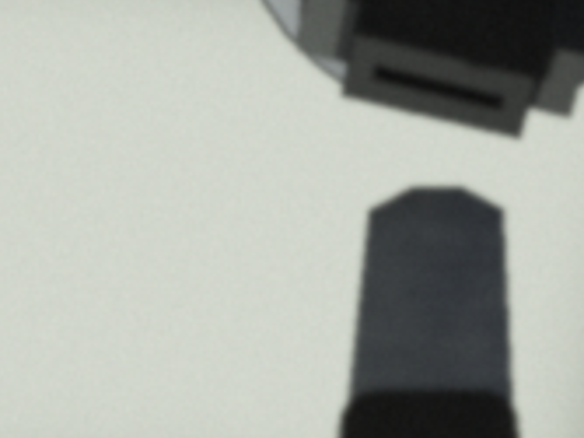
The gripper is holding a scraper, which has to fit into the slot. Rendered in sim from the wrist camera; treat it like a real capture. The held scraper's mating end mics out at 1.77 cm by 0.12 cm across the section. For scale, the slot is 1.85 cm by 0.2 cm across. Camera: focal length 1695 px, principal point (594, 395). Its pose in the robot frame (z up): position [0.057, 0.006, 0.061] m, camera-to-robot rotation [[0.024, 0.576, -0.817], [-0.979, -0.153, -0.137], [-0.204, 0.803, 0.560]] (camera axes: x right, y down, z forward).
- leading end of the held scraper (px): (437, 187)
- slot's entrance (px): (438, 87)
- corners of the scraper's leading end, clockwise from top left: (412, 185), (461, 185), (461, 189), (412, 189)
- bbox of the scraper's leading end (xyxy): [412, 185, 461, 189]
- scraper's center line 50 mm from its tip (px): (431, 380)
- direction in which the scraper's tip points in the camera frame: [-0.07, -0.52, 0.85]
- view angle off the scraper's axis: 25°
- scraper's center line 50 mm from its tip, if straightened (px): (418, 376)
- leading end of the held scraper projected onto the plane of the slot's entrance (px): (442, 131)
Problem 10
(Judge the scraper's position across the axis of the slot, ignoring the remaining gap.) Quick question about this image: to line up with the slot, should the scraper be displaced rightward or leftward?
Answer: It should be displaced leftward.
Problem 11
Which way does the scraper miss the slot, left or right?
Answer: right
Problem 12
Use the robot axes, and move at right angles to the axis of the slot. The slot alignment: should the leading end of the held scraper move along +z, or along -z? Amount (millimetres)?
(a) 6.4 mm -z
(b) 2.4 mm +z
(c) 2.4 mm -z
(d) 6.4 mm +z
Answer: a
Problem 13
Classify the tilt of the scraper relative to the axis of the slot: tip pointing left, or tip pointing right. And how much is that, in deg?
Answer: left, 2°
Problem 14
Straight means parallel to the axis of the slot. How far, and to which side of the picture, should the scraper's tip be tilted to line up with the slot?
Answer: 2° to the right
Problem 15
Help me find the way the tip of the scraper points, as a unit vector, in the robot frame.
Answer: [-1.00, 0.03, 0.07]
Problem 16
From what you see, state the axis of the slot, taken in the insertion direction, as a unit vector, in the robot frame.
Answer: [-1.00, 0.00, 0.07]
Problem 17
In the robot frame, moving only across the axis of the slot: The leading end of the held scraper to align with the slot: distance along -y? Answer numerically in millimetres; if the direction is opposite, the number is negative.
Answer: -1.6
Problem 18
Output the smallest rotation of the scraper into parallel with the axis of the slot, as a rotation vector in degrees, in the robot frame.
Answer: [0, 0, 2]
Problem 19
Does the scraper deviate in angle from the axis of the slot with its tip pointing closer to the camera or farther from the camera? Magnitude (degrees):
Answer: 0°
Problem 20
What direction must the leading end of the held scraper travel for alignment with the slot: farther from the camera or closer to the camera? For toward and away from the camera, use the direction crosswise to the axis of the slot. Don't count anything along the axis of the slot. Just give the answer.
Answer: closer
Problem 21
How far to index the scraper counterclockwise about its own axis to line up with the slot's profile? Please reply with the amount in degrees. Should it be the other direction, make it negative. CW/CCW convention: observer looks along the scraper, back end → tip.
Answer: -14
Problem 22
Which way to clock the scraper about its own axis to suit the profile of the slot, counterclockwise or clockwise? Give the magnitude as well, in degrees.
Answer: clockwise, 14°
